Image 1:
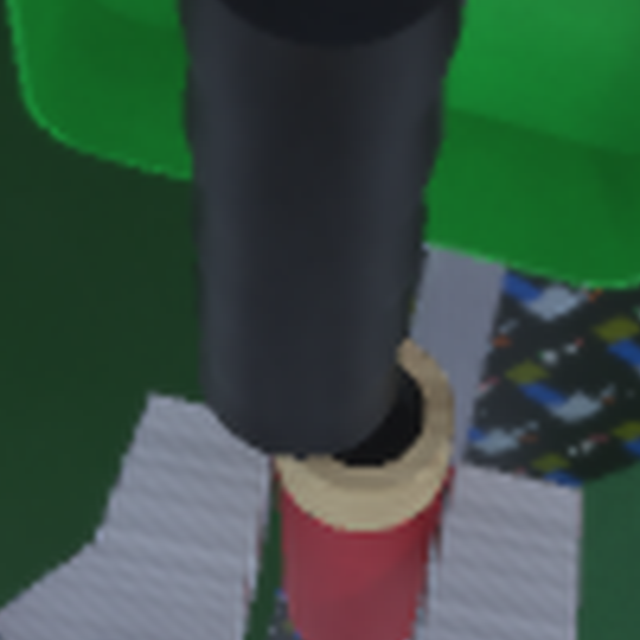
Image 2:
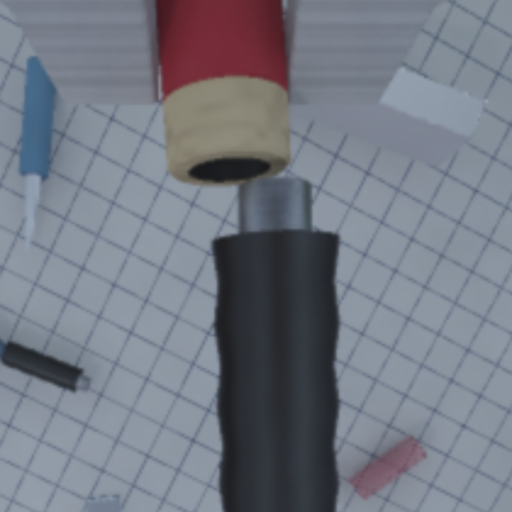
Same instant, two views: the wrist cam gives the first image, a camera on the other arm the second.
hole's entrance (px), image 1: (364, 410)
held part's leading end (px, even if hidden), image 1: (297, 404)
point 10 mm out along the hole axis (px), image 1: (367, 337)
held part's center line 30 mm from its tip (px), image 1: (314, 107)
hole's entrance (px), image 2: (229, 170)
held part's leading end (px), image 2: (274, 185)
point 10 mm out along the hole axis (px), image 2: (235, 273)
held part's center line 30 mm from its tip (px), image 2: (278, 486)
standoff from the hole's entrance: 2 mm
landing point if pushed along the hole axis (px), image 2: (273, 162)
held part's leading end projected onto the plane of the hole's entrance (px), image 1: (297, 418)

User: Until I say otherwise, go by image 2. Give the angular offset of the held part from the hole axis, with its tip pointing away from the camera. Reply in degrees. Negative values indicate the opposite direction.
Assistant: -2

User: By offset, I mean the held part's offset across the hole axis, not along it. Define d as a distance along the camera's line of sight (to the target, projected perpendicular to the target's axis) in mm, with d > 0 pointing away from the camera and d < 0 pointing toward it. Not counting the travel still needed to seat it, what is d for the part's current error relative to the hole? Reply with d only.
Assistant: -1

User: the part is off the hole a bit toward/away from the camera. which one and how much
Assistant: toward, 1 mm

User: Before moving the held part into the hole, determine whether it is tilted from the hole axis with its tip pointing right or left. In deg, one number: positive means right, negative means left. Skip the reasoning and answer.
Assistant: +2

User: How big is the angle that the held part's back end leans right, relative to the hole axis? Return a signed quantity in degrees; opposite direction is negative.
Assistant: -2
